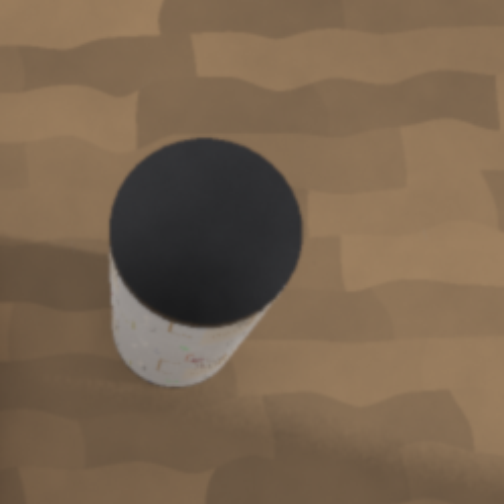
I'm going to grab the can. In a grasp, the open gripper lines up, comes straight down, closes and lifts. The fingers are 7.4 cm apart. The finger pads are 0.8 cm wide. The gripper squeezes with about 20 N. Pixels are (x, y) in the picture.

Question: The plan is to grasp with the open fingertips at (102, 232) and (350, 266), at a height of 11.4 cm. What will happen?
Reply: It's held firmly, and lifts cleanly.
